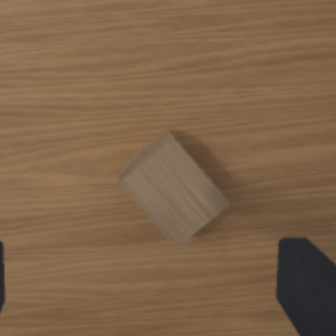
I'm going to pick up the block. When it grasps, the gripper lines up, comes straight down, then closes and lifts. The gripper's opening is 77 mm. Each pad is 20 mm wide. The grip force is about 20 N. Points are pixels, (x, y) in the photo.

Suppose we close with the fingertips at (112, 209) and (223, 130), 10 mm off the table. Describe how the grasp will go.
It's held firmly, and lifts cleanly.
